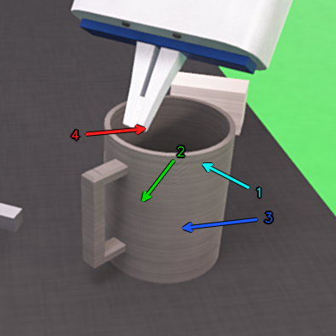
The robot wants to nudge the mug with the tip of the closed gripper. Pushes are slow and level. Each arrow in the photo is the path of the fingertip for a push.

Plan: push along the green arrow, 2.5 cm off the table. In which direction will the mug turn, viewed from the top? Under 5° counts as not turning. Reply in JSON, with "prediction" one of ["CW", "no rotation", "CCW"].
{"prediction": "CCW"}

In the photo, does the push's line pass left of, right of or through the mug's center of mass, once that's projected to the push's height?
Left of it

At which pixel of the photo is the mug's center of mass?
[158, 199]

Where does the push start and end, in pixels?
From [173, 161] to [143, 199]
